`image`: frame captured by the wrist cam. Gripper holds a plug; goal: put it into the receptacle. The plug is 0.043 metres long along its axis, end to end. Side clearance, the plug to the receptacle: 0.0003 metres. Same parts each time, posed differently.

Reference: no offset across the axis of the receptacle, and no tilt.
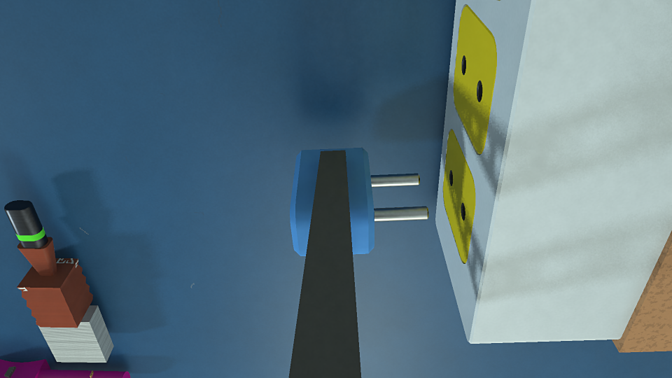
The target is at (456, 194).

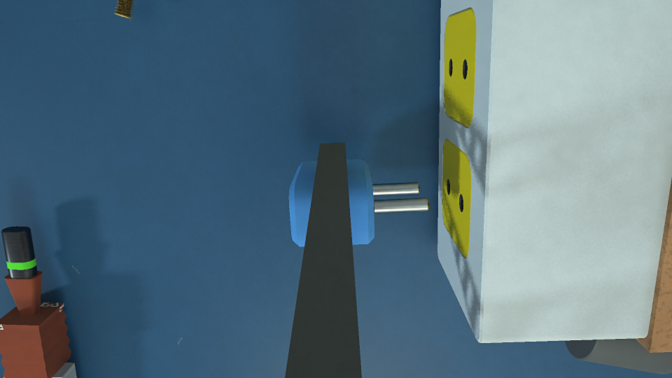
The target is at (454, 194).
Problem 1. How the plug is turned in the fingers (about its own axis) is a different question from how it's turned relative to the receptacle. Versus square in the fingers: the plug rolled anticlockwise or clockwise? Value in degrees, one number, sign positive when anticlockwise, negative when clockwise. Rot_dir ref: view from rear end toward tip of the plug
20
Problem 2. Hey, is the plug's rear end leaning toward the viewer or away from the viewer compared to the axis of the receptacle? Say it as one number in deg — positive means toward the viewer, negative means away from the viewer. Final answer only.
0
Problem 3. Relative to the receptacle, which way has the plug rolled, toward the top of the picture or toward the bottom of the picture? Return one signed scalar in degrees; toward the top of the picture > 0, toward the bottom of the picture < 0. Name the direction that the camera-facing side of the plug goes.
0

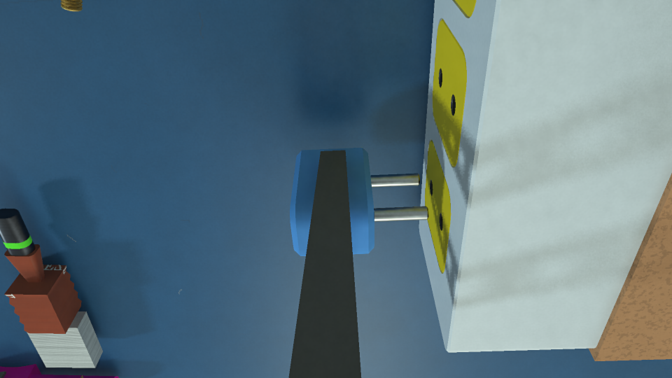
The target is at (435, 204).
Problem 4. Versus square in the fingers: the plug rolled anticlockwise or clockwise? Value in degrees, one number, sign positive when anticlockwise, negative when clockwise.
0
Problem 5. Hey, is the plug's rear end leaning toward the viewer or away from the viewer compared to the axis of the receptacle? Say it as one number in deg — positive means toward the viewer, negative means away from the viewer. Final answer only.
0
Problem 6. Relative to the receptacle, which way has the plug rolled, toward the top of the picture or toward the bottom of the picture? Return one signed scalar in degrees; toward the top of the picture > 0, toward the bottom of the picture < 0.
0

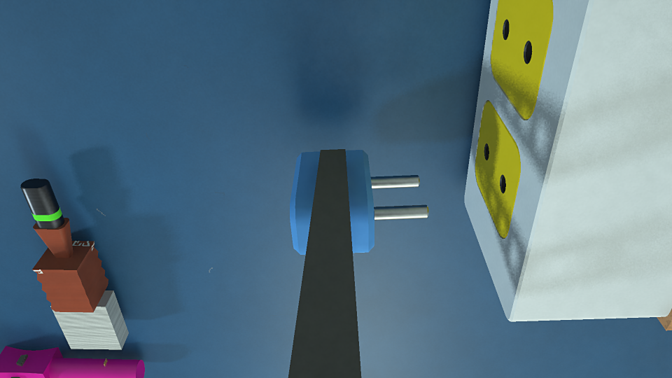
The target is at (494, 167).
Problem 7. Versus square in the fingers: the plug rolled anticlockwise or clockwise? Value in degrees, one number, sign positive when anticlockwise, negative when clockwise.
4
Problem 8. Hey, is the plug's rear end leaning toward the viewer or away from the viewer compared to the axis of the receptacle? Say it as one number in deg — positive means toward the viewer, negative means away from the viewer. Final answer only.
0
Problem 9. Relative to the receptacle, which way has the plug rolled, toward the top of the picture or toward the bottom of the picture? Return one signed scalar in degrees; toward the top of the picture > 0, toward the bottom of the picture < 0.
4

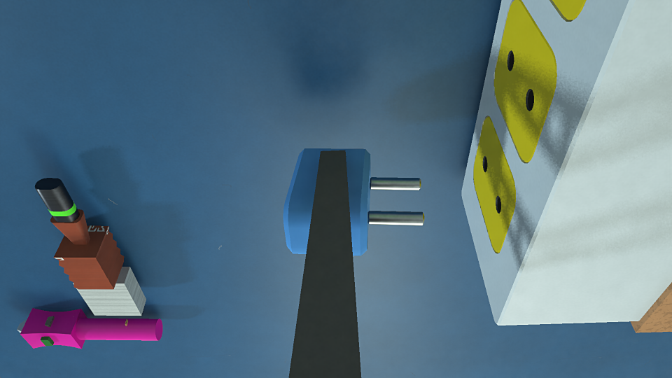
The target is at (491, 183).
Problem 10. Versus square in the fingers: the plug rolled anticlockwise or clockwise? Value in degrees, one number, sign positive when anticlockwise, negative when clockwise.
0
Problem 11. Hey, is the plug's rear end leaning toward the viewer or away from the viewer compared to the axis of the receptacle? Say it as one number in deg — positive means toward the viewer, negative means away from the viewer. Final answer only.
-4
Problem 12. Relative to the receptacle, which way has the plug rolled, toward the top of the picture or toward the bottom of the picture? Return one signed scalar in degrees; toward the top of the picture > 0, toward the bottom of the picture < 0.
11

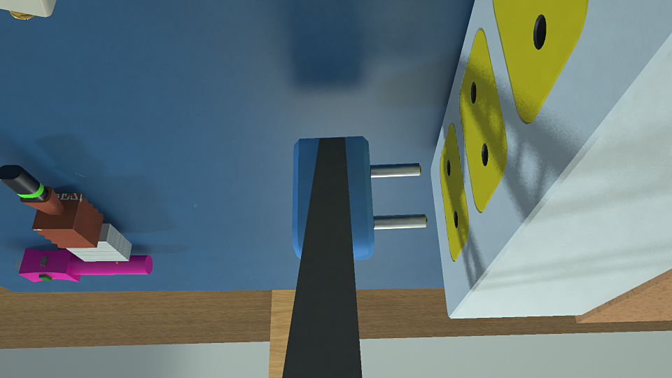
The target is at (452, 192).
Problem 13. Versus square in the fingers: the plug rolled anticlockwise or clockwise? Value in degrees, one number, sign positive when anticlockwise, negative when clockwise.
-28
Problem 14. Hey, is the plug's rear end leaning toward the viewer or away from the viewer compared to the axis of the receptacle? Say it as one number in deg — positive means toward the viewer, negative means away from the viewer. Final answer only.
1
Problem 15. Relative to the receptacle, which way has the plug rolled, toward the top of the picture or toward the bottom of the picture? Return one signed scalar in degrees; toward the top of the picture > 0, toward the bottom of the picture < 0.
0

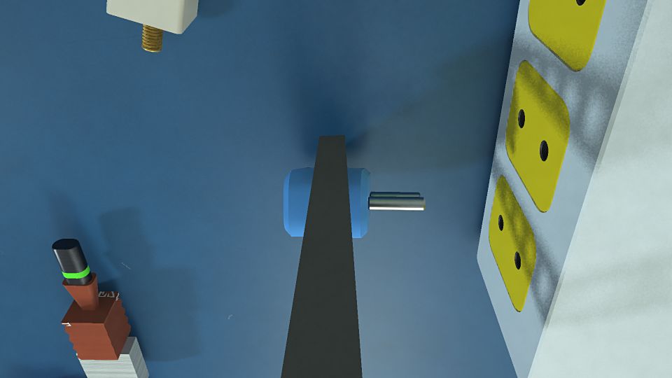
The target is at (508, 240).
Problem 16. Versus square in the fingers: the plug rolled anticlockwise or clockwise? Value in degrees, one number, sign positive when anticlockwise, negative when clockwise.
31
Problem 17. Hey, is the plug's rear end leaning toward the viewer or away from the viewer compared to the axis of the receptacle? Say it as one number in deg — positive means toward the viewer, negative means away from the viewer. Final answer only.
-4
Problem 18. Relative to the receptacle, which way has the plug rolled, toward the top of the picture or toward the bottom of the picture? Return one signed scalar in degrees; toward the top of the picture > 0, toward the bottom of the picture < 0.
31

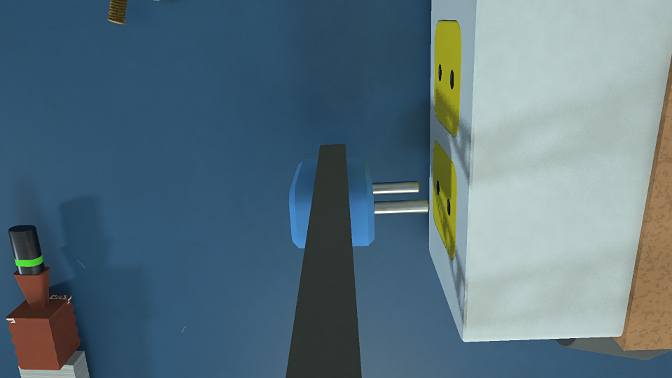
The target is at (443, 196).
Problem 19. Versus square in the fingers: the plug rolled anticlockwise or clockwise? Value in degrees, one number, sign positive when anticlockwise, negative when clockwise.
17
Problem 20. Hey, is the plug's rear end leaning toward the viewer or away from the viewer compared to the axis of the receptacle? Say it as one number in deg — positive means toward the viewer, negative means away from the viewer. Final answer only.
1
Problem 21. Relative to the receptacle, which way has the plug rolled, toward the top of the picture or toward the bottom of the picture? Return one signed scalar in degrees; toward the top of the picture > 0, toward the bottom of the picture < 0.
1
